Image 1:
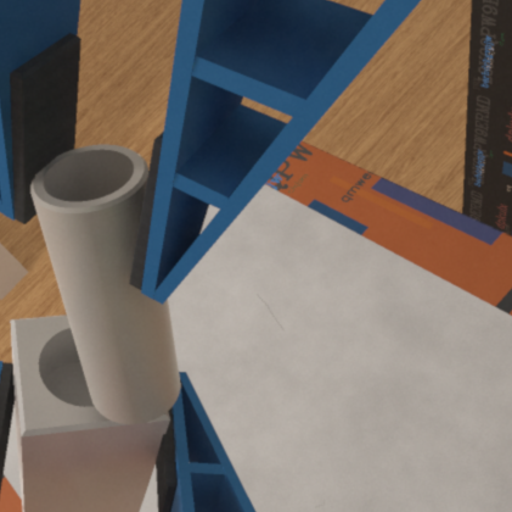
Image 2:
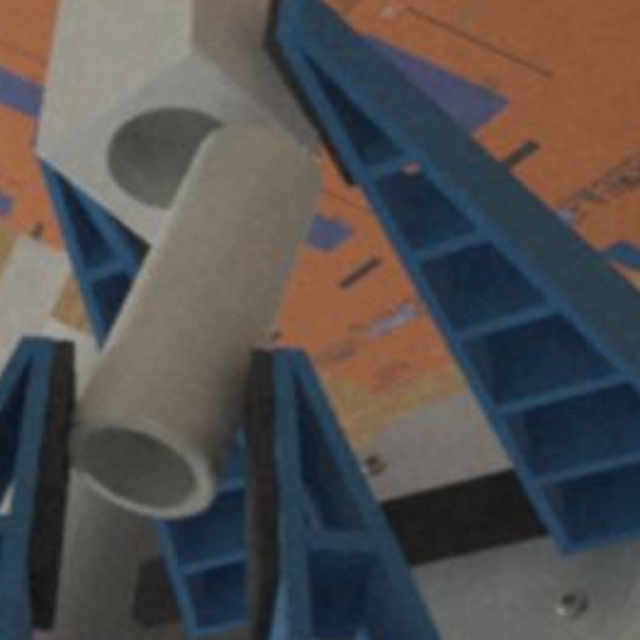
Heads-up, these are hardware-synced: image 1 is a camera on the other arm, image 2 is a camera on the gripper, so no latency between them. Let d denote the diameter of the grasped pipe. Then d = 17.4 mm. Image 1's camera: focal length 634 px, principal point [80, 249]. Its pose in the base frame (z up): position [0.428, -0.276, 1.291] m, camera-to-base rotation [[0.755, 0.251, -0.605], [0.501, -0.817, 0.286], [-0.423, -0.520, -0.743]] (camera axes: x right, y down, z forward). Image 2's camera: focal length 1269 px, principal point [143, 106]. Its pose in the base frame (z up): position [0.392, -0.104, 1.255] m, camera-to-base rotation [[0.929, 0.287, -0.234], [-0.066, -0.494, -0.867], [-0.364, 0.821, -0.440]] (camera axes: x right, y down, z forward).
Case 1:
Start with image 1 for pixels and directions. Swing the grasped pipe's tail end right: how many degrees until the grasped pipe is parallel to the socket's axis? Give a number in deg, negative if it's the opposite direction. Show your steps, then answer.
Tip at [134, 386]
30 mm back along its center line: [109, 269]
If it were straight, that would be at [157, 288]
The difference has a component of 50.0 px left
At about 6.27 px/mm, that's 50.0 / 6.27 = 8.0 mm
Its tail end leans asin(8.0 / 30) = 15° that way, so its tip points right
Answer: 15
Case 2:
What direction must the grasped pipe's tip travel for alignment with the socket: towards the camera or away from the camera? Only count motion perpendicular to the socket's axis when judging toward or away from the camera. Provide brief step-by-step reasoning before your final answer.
Image 1: tip at [134, 386], socket at [85, 364]
Image 2: tip at [258, 174], socket at [175, 160]
Let g be the gap along the axis, d the offset away from image 1's camera, and s the offset to the right in image 1
s ≈ 10.3 mm
In image 1 it looks -3.0 mm out along the axis: 0.53 g + 0.85 d - 0.06 s = -3.0
In image 2 it looks 1.5 mm out along the axis: 0.67 g - 0.68 d - 0.31 s = 1.5
Solving: g = 2.5 mm, d = -4.4 mm
Answer: away
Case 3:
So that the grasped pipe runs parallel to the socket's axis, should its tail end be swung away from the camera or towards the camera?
towards
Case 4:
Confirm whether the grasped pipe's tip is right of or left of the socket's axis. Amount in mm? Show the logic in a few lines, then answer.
Tip at [134, 386], socket at [85, 364]
Gap along the axis ≈ 2.7 mm
Pushed straight in, it lands at [133, 393]
Its miss has a component of 52.2 px right
Scale that way ≈ 5.06 px/mm
Offset = 52.2 / 5.06 = 10.3 mm
Answer: 10.3 mm right
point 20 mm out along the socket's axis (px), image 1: [91, 304]
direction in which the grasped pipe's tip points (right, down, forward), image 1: [0.19, 0.76, 0.62]
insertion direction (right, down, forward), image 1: [-0.05, 0.67, 0.74]
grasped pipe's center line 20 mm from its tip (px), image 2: [215, 279]
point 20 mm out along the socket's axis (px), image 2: [171, 267]
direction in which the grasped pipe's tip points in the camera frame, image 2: [0.33, -0.61, 0.72]
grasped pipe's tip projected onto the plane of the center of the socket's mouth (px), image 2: [257, 161]
